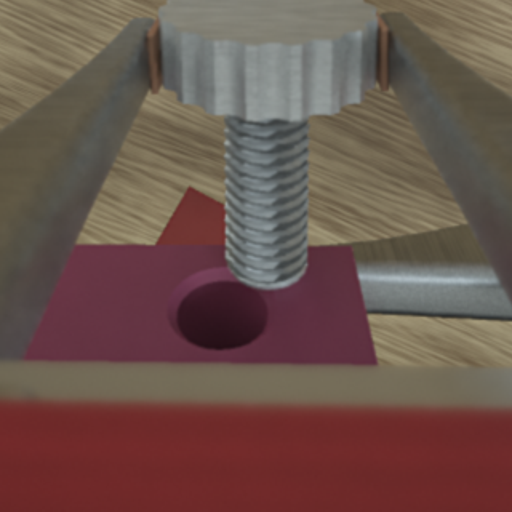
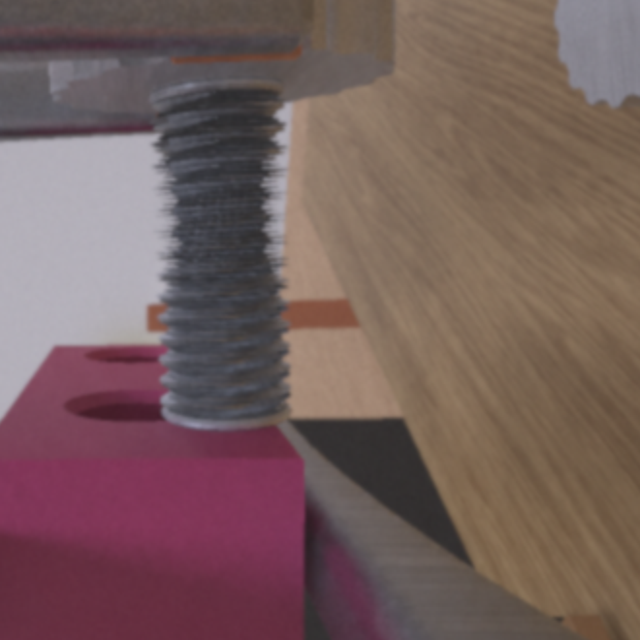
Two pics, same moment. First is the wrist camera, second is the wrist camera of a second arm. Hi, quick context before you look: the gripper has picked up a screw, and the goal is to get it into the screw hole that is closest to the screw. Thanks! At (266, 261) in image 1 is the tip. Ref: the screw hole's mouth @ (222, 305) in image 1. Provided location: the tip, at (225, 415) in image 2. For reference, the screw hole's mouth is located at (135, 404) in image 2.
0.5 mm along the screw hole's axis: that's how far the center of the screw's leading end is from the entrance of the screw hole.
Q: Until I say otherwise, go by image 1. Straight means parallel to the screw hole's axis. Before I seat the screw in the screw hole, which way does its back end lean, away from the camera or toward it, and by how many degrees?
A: Toward the camera, by 2 degrees.
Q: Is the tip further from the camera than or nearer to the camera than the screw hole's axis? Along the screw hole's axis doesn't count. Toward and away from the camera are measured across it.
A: Further
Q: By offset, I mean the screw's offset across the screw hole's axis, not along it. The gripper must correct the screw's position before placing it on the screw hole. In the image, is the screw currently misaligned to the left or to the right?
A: To the right
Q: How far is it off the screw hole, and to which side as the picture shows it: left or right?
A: 11 mm to the right
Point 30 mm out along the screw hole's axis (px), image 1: (217, 178)
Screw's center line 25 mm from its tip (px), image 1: (266, 166)
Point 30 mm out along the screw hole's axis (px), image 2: (132, 223)
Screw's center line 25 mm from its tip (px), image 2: (221, 250)
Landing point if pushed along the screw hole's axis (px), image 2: (225, 418)
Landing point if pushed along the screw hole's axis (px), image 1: (266, 263)
